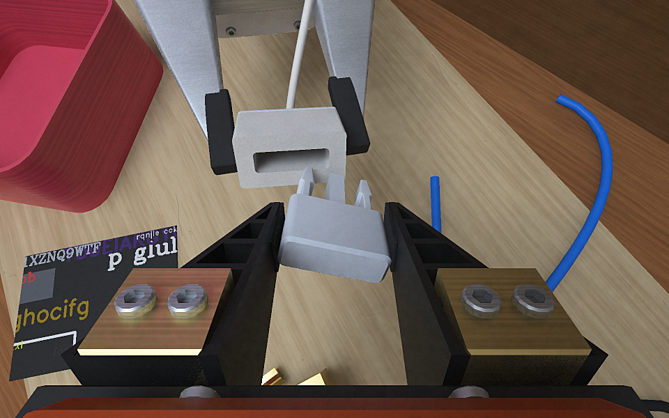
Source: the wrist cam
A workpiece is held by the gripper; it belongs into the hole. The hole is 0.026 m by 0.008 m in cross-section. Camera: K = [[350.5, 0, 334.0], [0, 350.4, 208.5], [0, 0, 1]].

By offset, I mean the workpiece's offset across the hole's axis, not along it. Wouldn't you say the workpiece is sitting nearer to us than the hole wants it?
No
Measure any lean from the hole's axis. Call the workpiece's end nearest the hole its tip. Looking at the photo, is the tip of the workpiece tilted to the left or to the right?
To the right.
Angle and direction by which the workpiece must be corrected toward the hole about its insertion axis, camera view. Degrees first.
15° counterclockwise
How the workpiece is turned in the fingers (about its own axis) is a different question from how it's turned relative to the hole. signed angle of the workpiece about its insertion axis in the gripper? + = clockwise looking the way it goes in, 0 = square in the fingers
+15°
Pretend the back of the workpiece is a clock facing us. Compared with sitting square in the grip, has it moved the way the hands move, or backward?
It has moved the way the hands move, 15°.
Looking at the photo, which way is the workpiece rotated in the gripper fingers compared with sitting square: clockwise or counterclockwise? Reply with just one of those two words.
clockwise
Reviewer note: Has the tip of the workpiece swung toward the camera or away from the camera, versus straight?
The tip has swung 4° away from the camera.
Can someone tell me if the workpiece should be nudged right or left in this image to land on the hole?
It should be nudged left.
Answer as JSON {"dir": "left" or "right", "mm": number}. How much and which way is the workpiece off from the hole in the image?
{"dir": "right", "mm": 13.3}
